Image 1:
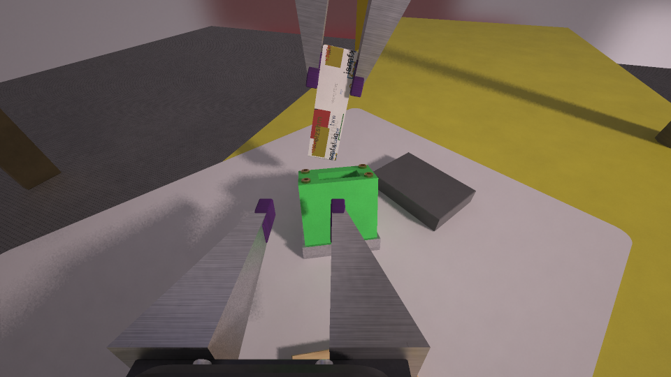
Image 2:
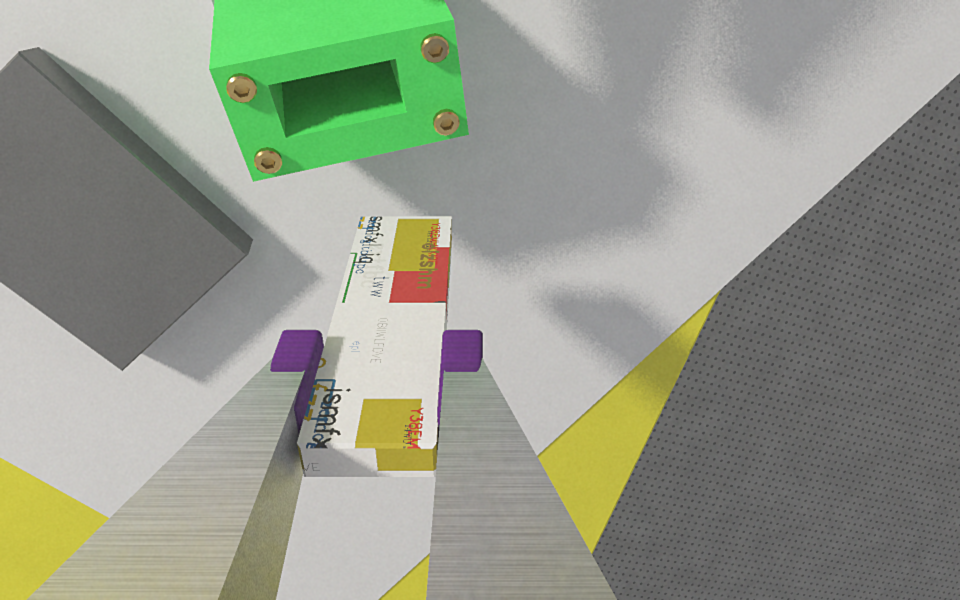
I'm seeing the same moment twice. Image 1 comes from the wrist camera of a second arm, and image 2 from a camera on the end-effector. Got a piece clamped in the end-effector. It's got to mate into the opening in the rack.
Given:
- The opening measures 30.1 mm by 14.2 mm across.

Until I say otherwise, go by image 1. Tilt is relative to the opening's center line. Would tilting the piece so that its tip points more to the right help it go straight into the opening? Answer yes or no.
yes

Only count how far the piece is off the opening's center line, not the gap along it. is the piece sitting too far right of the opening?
no

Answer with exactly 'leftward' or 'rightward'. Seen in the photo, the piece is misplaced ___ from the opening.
leftward

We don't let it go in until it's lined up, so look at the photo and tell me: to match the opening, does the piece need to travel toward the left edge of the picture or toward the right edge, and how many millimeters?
Toward the right edge, 12.5 mm

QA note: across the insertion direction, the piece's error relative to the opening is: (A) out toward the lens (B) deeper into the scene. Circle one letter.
B

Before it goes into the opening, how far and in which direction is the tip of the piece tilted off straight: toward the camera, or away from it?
9° away from the camera

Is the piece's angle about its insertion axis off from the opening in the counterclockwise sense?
No.

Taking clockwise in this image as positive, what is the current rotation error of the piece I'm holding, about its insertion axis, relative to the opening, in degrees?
+7°
